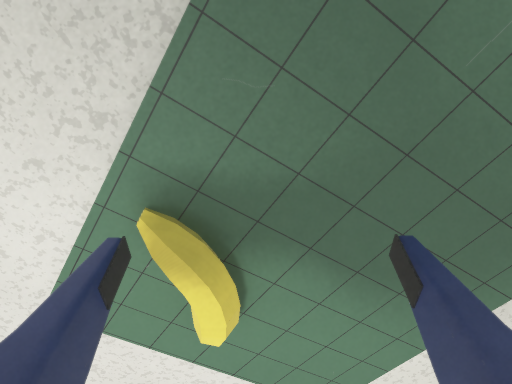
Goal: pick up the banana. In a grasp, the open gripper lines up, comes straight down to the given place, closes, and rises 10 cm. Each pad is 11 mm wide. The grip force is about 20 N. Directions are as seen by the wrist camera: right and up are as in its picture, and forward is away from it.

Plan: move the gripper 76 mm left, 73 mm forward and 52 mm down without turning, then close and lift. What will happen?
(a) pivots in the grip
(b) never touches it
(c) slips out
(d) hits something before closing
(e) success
d
